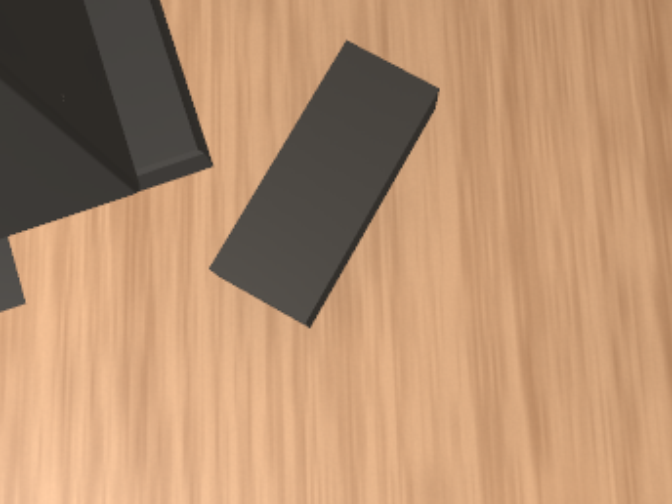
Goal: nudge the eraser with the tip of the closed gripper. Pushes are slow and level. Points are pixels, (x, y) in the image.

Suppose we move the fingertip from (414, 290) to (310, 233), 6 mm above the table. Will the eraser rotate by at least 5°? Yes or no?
Yes
